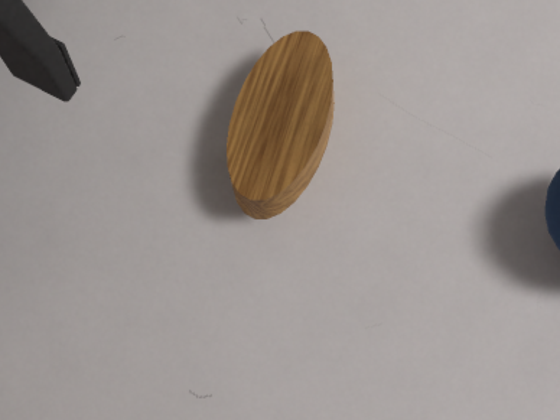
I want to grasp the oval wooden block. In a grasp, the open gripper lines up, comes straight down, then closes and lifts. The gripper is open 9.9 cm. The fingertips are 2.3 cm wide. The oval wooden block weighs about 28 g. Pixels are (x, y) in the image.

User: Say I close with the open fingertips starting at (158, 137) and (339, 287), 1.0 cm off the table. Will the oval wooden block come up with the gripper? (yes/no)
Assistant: no
